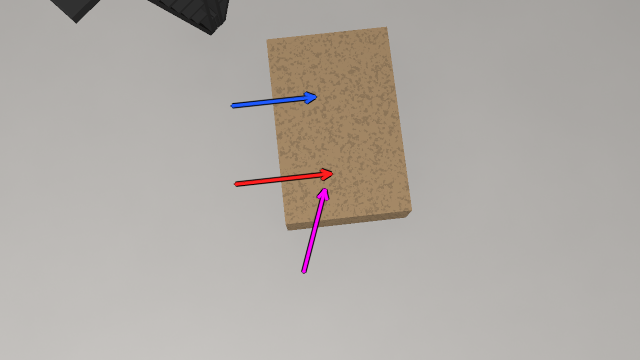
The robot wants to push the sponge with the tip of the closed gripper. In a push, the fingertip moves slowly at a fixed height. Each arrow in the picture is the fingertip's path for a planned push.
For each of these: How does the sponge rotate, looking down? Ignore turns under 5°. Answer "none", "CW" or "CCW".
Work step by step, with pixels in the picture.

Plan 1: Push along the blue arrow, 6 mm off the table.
Center of mass: [337, 129]
Path: [232, 105] to [314, 97]
Looking along the push, its line passes 20 mm left of the center of mass.
Pushing on the left turns it clockwise.
Answer: CW
